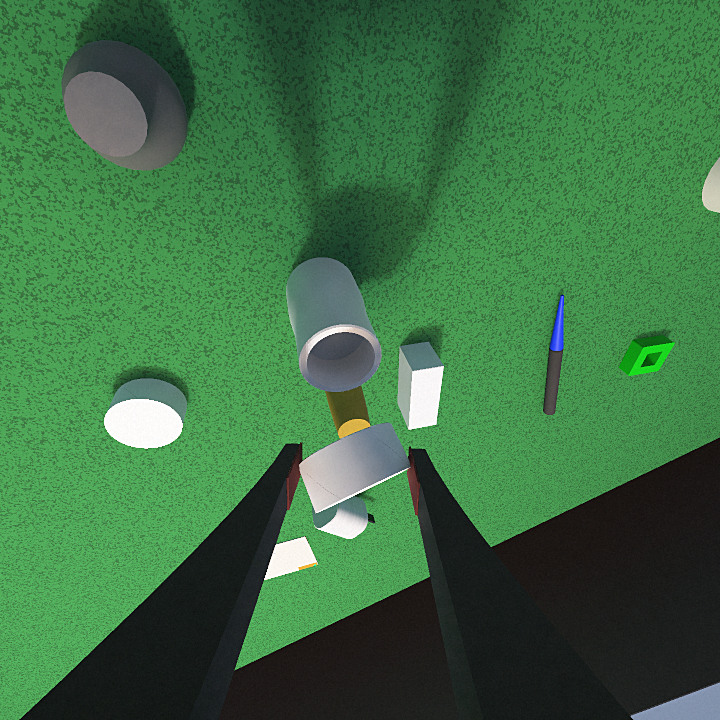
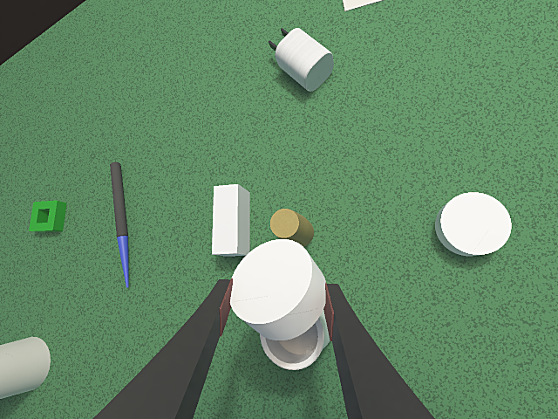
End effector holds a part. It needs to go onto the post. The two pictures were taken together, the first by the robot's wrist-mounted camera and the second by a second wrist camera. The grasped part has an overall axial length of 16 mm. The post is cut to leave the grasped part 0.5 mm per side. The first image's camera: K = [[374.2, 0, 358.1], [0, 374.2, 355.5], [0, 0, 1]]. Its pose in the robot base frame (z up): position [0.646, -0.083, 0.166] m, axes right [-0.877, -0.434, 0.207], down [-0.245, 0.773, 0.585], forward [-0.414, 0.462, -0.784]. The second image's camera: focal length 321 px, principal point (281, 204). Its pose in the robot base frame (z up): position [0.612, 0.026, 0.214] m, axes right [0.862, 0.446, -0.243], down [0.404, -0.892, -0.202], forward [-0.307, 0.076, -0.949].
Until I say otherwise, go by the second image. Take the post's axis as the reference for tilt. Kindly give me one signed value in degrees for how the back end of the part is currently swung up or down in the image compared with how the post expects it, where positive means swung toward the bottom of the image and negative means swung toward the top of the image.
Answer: -29°
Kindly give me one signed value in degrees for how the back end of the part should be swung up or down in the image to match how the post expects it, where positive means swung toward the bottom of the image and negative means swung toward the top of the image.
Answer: +29°
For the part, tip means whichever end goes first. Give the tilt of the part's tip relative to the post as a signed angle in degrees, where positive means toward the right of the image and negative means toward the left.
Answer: +14°
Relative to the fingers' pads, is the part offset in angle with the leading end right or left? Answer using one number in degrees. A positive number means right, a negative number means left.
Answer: +27
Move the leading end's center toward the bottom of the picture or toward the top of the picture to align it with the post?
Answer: Down
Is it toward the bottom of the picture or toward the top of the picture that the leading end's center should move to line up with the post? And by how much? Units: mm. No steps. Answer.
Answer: Down, 18.4 mm
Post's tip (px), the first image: (341, 361)
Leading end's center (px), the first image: (345, 445)
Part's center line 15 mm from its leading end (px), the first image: (363, 486)
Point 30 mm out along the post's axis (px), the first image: (358, 420)
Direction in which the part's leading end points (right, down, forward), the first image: [-0.41, -0.85, 0.33]
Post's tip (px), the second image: (290, 334)
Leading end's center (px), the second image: (286, 297)
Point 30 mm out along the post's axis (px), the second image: (274, 348)
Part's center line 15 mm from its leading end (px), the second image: (269, 279)
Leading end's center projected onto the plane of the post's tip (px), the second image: (297, 293)
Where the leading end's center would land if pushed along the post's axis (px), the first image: (334, 399)
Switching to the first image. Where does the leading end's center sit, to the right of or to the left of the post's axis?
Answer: Left
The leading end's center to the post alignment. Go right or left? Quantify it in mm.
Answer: Right, 6.0 mm
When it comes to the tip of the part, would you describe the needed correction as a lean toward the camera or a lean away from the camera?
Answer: Away
